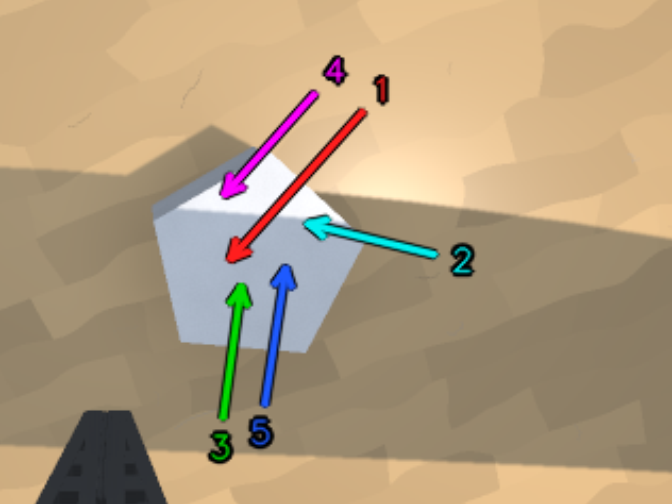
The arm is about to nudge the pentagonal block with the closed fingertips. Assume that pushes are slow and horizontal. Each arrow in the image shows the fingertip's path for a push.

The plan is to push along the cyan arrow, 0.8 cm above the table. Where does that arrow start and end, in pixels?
From [434, 254] to [308, 223]

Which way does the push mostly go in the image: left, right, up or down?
left

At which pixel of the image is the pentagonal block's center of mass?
[246, 252]

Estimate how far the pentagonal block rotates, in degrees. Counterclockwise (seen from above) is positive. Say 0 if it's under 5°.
15
